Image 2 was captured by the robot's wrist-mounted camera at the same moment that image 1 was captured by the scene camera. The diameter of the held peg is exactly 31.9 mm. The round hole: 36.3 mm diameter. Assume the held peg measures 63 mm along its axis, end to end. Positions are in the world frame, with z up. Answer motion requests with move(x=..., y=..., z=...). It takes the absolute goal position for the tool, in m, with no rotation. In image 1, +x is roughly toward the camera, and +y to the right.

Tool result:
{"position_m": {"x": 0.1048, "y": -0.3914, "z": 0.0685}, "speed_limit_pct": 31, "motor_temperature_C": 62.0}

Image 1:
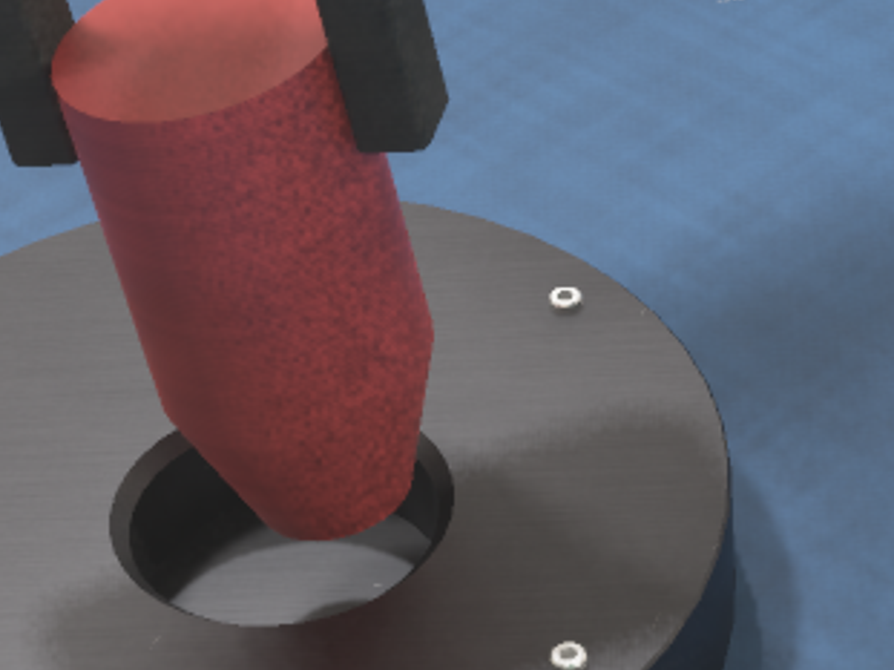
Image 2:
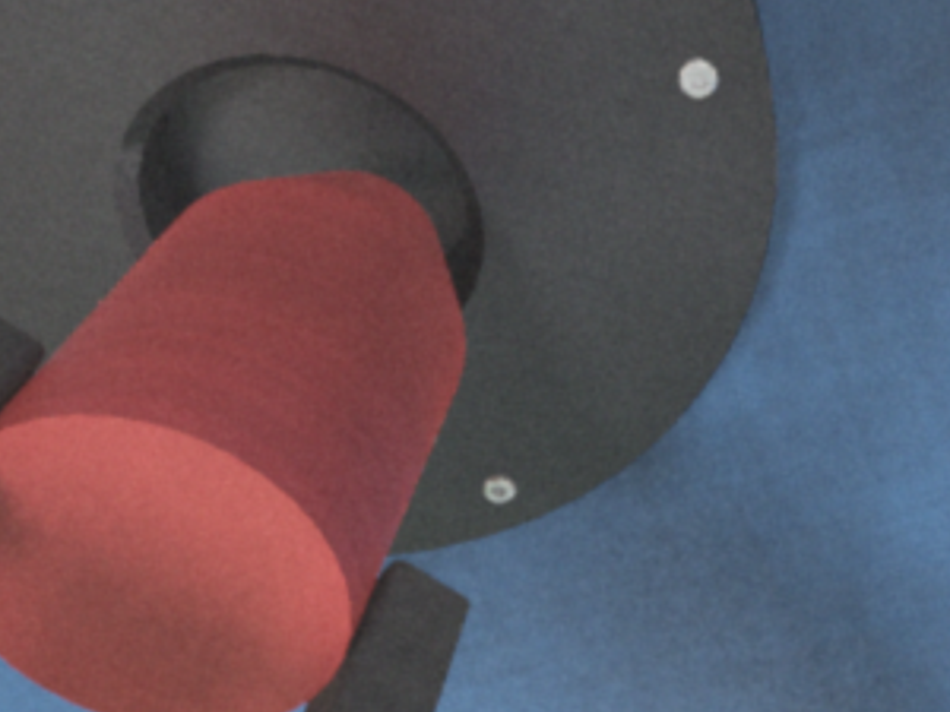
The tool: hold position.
move(x=0.1048, y=-0.3914, z=0.0685)
